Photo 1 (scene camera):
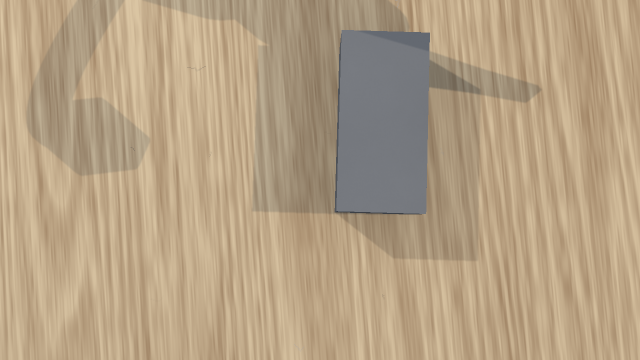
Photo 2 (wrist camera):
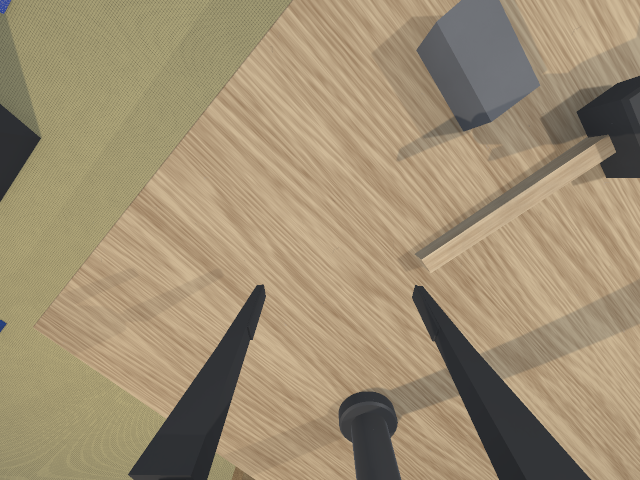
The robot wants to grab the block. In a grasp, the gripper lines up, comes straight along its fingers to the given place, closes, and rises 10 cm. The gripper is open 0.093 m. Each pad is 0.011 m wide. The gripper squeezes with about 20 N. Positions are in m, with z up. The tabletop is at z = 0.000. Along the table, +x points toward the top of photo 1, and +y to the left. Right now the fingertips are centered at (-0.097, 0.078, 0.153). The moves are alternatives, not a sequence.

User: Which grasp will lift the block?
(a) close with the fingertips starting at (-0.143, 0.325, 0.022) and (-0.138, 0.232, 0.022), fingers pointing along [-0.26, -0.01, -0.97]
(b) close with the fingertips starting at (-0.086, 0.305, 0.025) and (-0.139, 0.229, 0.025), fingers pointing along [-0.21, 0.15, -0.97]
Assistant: (a)

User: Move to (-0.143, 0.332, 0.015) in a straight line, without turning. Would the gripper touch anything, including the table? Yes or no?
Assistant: Yes

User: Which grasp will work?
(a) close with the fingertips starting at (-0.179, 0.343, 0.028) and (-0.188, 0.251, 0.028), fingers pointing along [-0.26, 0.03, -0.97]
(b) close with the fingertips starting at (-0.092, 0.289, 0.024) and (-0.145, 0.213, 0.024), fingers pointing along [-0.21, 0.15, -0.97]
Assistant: (a)

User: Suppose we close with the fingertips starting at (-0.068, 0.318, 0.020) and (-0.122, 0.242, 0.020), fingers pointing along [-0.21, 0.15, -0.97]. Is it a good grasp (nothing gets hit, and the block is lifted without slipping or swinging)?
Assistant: No

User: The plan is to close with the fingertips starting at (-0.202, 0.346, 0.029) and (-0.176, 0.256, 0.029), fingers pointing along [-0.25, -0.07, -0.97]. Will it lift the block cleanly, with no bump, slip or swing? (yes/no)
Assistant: yes

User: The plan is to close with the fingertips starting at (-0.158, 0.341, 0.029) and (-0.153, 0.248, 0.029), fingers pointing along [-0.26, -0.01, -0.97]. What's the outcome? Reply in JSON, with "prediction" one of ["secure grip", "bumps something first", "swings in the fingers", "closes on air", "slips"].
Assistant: {"prediction": "secure grip"}
